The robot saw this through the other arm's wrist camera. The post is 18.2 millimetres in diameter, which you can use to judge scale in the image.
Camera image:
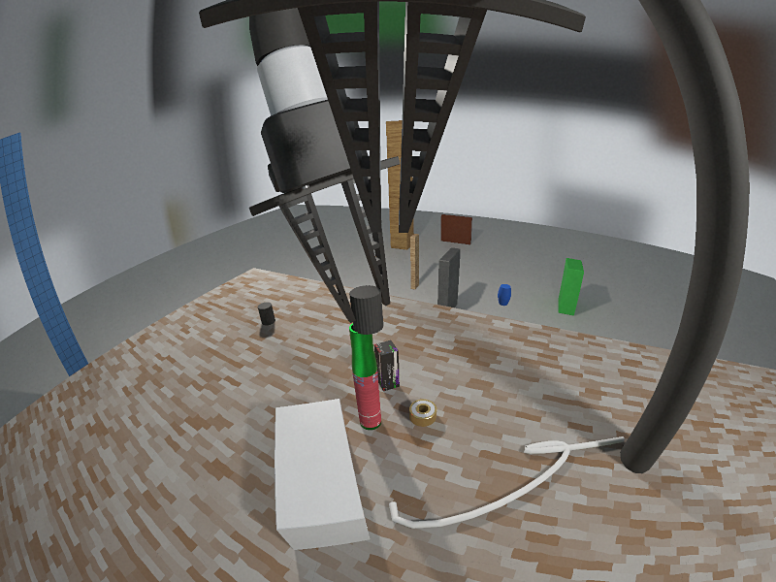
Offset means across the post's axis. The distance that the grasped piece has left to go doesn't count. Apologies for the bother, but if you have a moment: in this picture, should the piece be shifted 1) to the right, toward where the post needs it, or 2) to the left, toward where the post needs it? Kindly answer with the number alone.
2

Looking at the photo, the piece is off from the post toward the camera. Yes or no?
Yes

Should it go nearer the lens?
No

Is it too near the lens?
Yes
